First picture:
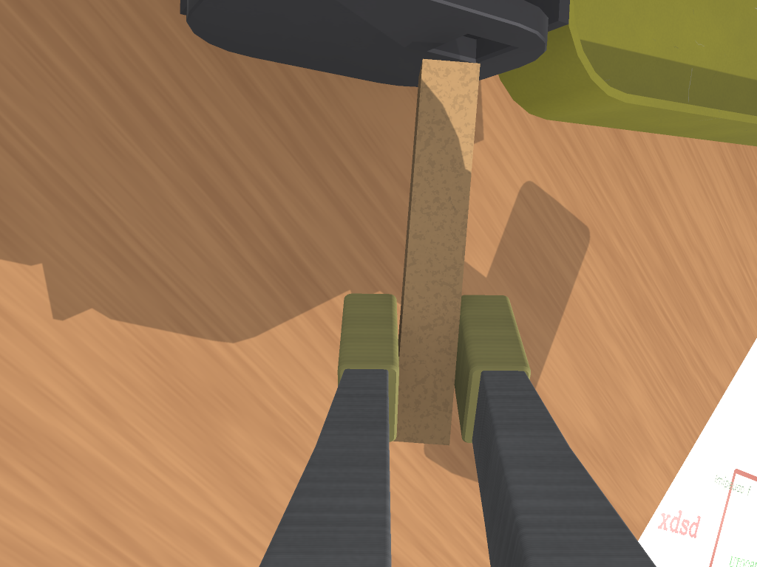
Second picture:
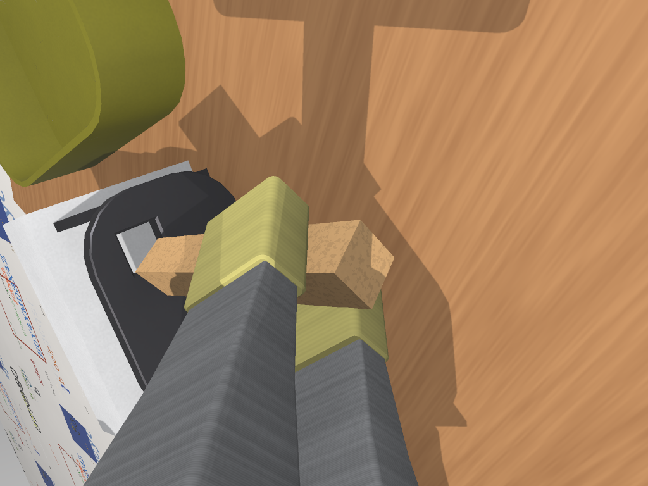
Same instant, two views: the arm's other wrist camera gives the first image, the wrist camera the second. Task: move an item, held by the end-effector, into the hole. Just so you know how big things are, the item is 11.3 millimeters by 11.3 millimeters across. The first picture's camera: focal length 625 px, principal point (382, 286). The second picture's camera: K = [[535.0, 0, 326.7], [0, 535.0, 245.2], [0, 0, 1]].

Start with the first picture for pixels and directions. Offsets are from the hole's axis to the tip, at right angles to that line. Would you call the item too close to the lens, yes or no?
Yes
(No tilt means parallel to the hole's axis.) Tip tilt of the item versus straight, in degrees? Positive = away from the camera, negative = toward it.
+2°
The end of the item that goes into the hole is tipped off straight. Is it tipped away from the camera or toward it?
away
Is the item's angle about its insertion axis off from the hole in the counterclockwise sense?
Yes.
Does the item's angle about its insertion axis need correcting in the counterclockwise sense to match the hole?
No.
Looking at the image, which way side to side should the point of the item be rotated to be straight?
Left
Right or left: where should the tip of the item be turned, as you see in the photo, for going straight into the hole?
left
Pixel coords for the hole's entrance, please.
(472, 49)
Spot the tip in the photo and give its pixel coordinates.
(448, 70)
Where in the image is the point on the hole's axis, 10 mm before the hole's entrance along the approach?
(470, 97)
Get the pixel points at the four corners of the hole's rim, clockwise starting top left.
(431, 51), (468, 35), (514, 48), (475, 62)
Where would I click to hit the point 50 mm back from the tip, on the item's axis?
(428, 313)
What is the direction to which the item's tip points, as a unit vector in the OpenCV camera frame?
[0.08, -1.00, -0.02]
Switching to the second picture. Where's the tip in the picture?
(162, 266)
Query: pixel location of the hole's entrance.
(145, 246)
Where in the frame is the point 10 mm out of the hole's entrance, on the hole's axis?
(162, 243)
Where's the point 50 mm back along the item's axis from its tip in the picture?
(275, 265)
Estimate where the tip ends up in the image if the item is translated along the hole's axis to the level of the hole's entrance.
(153, 267)
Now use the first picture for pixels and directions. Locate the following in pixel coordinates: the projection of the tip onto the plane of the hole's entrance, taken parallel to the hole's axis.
(449, 42)
